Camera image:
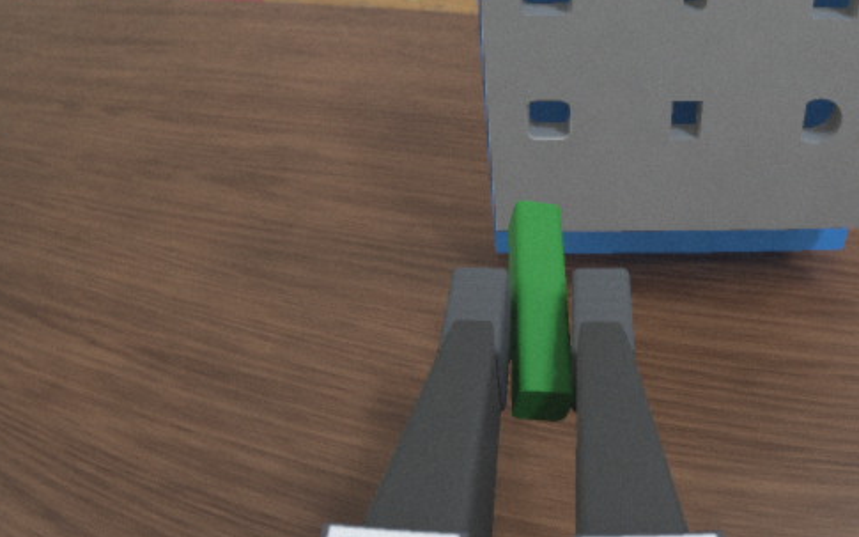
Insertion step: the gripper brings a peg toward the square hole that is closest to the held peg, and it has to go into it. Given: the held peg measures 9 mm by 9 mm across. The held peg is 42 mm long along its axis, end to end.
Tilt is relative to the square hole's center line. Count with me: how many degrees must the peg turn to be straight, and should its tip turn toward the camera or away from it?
7 degrees, away from the camera.
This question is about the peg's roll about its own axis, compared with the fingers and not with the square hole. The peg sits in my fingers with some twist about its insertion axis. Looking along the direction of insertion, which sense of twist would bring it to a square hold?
Counterclockwise
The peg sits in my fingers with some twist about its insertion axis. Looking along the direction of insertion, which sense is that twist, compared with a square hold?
Clockwise
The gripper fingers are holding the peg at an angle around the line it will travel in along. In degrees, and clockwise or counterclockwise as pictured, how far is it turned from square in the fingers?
15 degrees, clockwise
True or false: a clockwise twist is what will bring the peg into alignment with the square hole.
False
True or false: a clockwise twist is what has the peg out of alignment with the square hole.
True
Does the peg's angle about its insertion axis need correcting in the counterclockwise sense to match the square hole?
Yes.
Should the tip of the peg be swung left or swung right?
It should be swung right.
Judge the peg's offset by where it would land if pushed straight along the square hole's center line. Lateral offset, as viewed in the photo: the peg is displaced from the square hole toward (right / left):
Left
